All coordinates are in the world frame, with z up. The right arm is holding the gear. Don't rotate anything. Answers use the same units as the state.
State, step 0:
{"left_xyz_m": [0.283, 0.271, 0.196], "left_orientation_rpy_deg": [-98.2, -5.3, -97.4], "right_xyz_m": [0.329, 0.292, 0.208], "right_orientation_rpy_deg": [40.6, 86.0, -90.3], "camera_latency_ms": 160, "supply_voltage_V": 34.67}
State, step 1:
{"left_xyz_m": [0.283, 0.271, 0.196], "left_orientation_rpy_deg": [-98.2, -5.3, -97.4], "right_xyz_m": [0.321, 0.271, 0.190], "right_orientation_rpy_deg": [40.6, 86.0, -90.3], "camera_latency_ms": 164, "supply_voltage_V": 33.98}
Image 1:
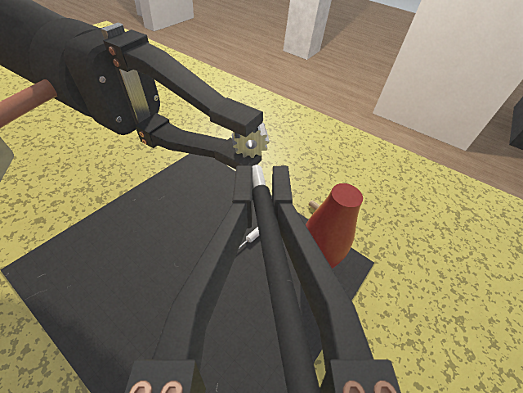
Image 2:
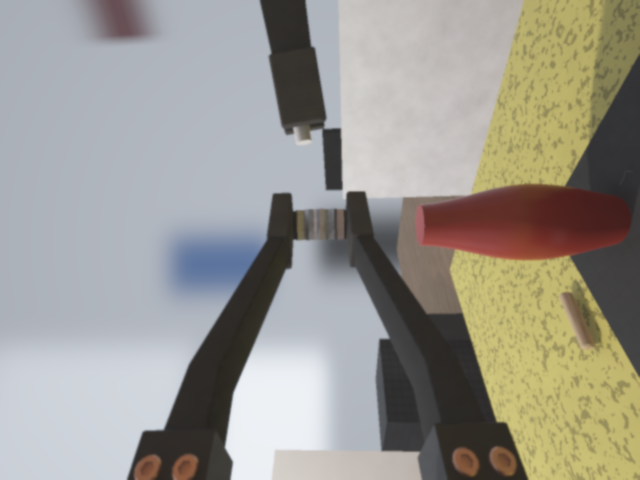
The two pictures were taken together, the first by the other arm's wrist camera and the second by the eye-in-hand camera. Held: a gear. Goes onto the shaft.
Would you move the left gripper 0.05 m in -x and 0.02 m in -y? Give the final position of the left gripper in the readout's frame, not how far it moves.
[0.233, 0.251, 0.196]
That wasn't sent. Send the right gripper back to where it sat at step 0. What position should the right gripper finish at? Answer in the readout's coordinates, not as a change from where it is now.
[0.329, 0.292, 0.208]
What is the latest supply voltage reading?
33.98 V
